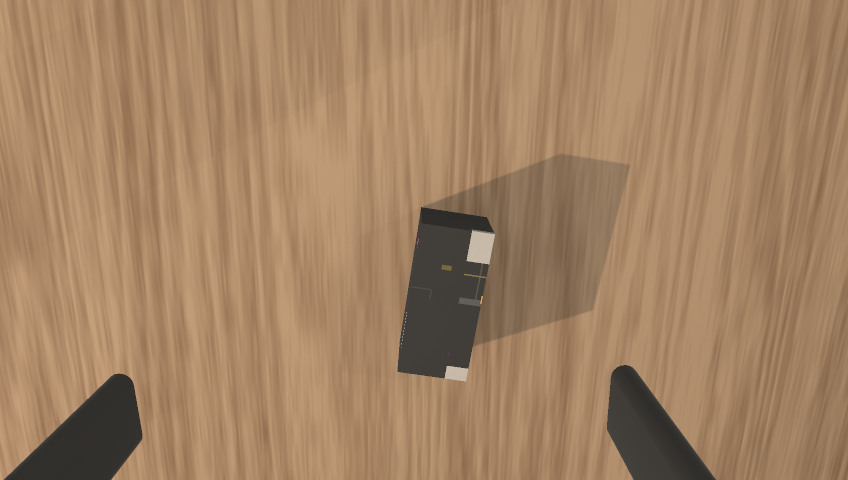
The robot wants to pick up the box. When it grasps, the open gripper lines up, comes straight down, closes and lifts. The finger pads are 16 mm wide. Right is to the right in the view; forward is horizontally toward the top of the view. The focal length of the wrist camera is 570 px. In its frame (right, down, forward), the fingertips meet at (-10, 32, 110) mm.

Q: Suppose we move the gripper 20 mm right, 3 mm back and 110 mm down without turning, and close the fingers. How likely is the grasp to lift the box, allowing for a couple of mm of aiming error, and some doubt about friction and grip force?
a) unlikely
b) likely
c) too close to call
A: c

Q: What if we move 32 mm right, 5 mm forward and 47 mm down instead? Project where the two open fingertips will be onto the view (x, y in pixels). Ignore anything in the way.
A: (337, 294) and (672, 289)
